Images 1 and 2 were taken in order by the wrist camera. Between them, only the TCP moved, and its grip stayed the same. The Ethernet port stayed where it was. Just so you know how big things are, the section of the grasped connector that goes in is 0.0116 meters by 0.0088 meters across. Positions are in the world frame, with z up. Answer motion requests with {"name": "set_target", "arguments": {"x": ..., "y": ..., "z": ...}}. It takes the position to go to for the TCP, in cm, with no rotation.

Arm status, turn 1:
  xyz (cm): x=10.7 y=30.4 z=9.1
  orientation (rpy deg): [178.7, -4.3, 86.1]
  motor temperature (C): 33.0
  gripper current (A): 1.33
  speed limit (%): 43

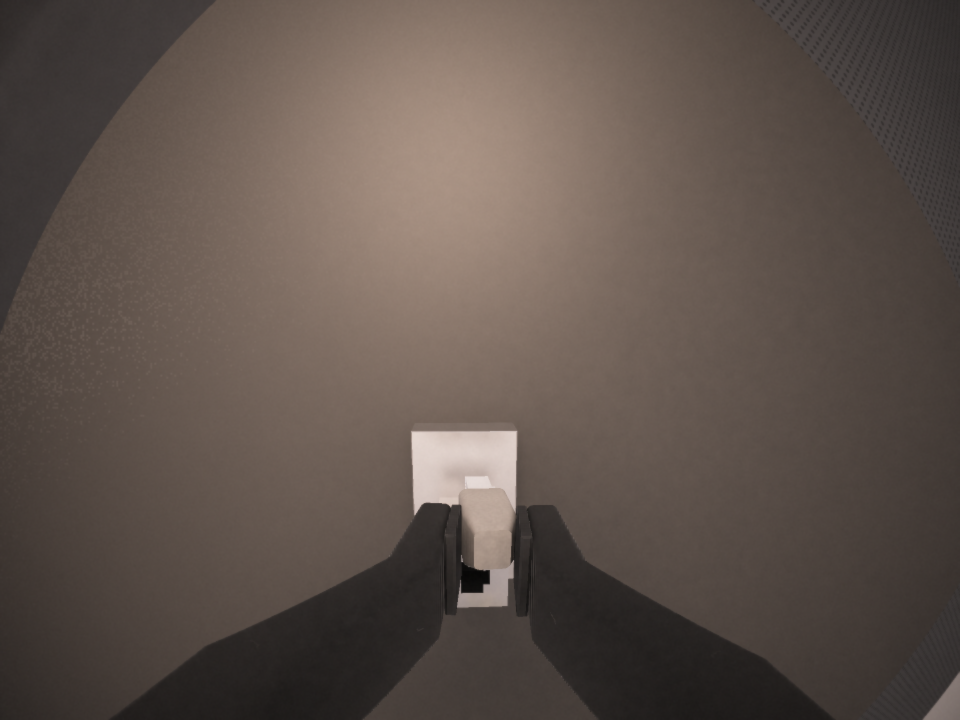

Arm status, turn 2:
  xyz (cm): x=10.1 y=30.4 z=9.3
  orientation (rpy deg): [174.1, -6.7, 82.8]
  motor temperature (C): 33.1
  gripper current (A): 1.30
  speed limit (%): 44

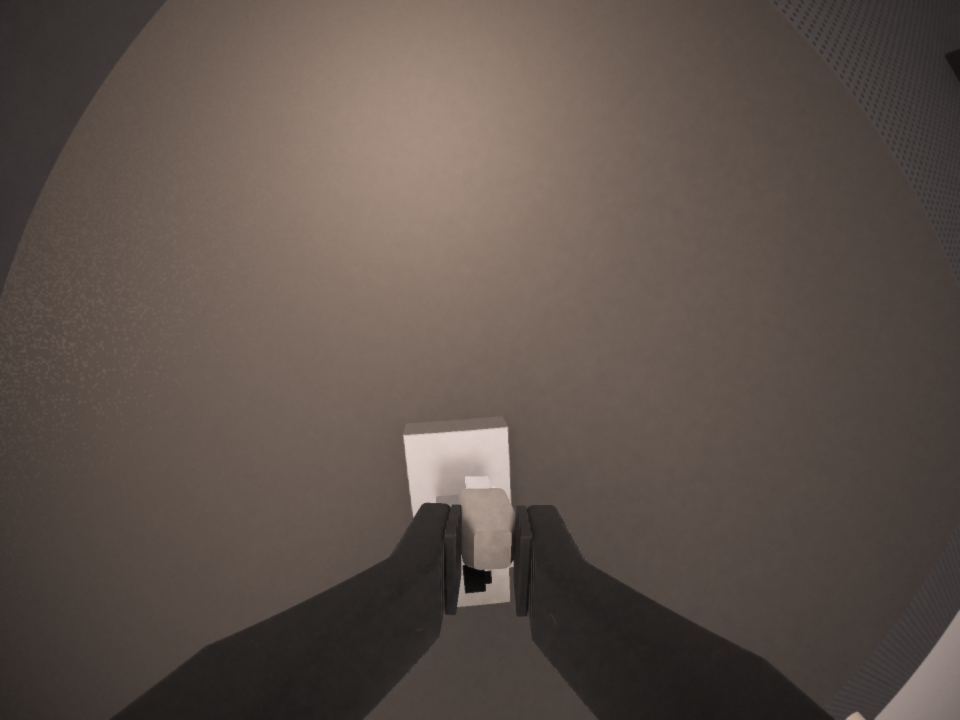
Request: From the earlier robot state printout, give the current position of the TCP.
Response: x=10.1 y=30.4 z=9.3

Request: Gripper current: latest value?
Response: 1.30 A
